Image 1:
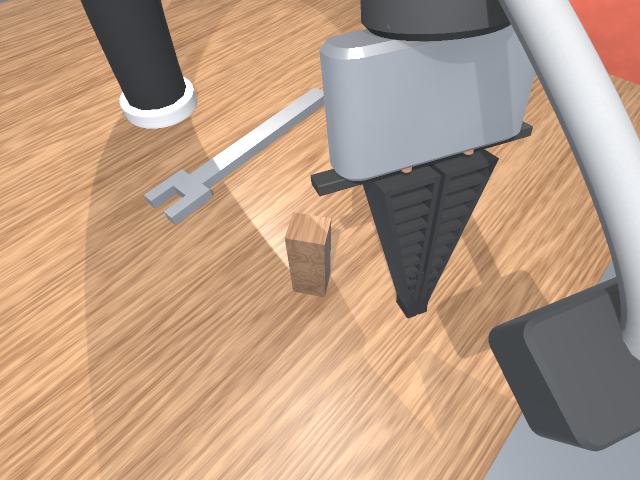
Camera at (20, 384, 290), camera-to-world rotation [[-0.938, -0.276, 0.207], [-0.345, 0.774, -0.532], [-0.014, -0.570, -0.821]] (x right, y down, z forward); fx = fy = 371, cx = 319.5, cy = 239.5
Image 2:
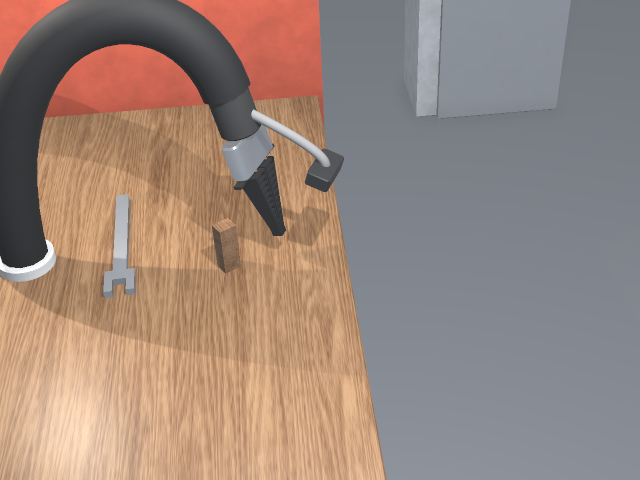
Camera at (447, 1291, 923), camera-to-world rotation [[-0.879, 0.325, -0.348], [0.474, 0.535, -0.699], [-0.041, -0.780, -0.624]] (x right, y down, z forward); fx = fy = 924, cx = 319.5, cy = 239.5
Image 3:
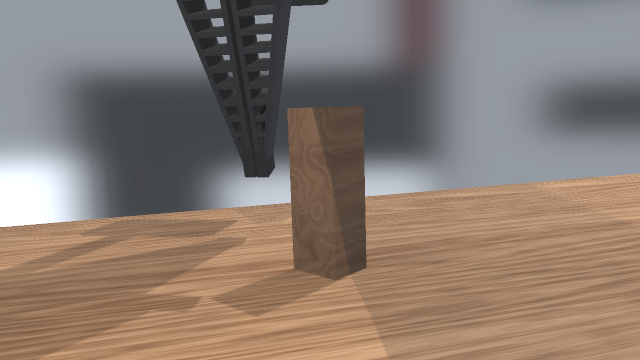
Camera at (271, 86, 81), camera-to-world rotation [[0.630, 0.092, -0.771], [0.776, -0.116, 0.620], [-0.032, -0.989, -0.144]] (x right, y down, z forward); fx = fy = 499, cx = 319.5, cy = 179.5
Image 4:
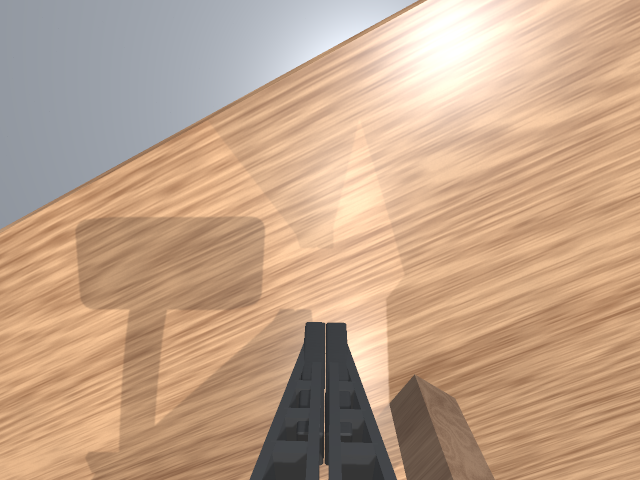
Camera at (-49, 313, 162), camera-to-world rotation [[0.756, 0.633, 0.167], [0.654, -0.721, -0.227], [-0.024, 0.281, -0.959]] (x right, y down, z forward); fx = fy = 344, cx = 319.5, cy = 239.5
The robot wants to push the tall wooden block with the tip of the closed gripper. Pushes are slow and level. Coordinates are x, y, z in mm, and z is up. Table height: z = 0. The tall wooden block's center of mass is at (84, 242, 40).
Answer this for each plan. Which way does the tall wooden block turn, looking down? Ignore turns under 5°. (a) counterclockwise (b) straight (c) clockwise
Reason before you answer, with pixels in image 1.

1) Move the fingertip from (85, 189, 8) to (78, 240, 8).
Center of mass: (310, 258)
Path: (330, 232) to (318, 278)
Looking along the push, its line passes 6 mm left of the center of mass.
Pushing on the left turns it clockwise.
Answer: c
